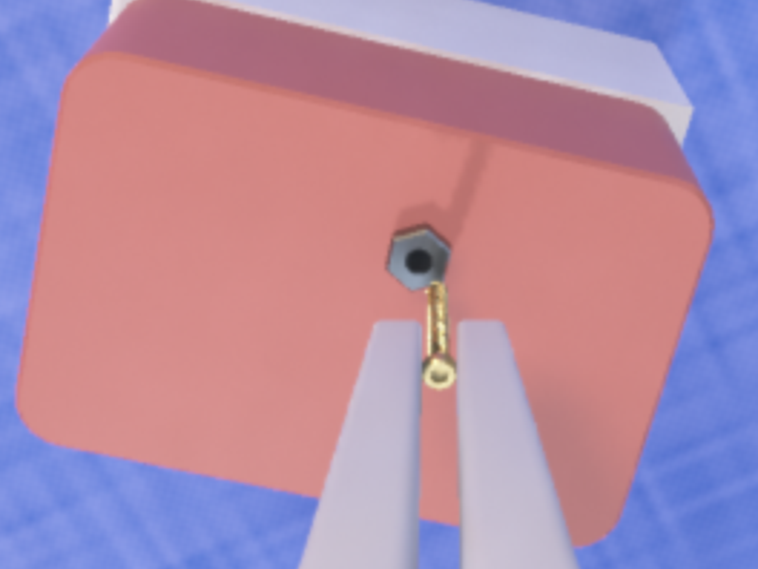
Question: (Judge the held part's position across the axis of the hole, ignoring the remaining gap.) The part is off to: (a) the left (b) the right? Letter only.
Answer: b
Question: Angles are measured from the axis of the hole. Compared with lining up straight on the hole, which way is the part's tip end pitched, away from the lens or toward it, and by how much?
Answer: Toward the lens, 8.1°
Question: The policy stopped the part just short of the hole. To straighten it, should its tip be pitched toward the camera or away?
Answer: Its tip should be pitched away from the camera.
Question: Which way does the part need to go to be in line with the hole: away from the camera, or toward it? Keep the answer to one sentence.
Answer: It needs to go toward the camera.
